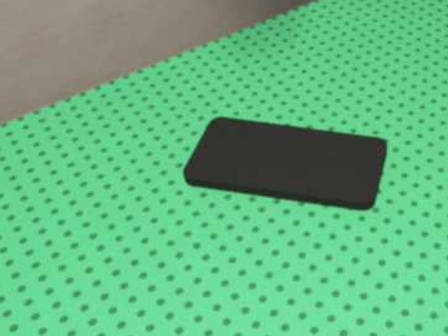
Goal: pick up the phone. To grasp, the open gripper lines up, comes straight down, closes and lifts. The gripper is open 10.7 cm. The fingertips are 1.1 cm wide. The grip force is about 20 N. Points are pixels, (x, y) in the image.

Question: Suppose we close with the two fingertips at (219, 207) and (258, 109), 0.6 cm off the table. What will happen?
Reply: It's held firmly, and lifts cleanly.
